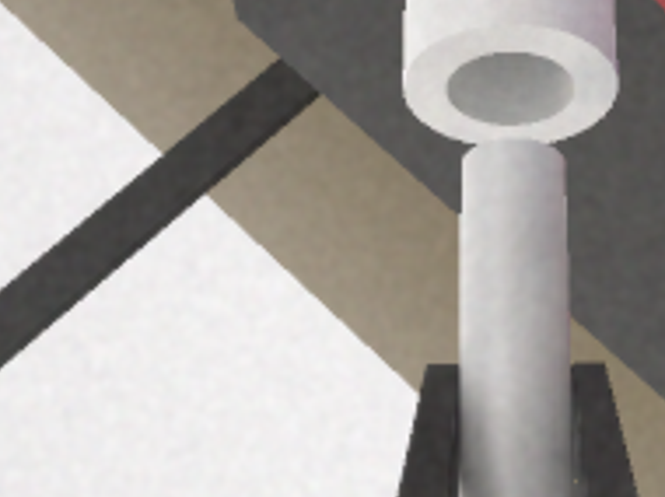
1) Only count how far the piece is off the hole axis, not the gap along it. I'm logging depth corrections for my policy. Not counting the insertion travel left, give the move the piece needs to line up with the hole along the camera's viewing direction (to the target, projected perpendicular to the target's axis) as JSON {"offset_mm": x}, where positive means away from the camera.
{"offset_mm": -6}
